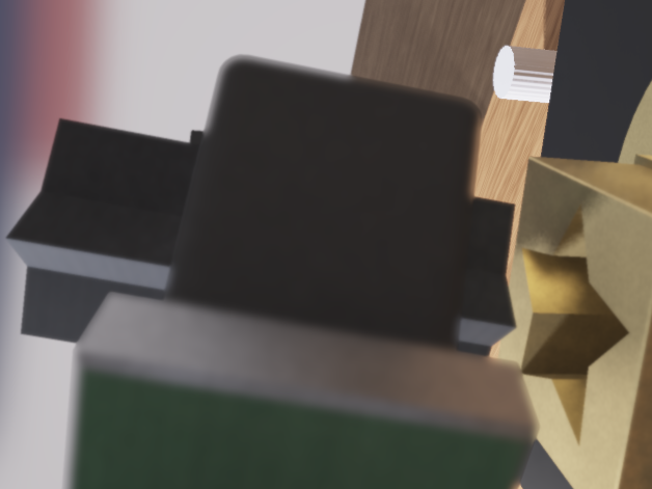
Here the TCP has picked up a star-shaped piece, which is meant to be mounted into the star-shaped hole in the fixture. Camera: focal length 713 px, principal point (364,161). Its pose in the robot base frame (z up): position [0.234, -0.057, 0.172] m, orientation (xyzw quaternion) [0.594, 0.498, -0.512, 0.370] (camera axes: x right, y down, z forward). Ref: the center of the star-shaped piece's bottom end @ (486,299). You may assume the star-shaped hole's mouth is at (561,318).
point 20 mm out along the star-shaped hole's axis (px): (461,315)
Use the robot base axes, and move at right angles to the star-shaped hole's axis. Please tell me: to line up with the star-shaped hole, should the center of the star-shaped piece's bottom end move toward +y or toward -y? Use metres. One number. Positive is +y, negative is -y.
0.0075
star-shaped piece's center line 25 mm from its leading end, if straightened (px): (363,295)
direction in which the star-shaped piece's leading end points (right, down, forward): [0.98, 0.19, 0.08]
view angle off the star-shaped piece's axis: 74°
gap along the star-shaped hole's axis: 0.0120 m
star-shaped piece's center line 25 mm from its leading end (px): (363,277)
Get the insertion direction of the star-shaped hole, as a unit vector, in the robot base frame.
[0.00, 0.00, -1.00]
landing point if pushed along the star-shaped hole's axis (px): (542,301)
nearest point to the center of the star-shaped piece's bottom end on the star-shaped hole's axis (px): (502,317)
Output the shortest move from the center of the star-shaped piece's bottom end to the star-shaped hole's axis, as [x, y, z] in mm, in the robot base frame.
[3.6, 7.5, 0.0]
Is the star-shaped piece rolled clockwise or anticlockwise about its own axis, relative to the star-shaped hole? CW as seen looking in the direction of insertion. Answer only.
clockwise
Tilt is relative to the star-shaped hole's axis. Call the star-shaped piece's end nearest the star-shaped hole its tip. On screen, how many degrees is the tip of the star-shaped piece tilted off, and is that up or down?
8°, down
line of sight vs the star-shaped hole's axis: 63°
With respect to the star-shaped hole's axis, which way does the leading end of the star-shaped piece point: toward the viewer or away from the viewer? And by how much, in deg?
6° toward
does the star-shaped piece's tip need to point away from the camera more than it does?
yes
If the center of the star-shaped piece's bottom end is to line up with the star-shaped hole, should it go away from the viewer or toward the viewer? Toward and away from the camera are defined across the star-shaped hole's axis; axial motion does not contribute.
toward
